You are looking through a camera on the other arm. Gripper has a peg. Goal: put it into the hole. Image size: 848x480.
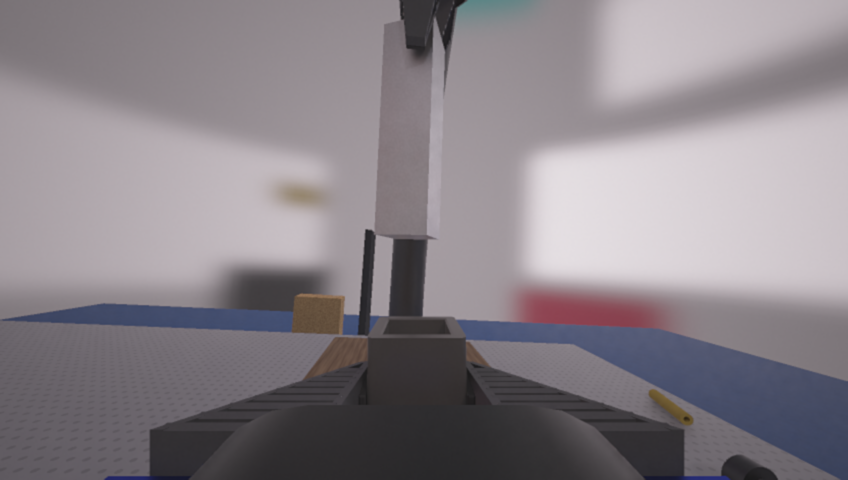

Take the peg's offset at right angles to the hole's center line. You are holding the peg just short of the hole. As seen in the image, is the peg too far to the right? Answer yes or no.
No

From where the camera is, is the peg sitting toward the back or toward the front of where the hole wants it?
back

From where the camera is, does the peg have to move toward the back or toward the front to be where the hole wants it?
front

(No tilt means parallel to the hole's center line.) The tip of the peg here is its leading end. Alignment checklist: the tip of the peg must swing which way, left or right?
right

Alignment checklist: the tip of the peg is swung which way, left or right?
left
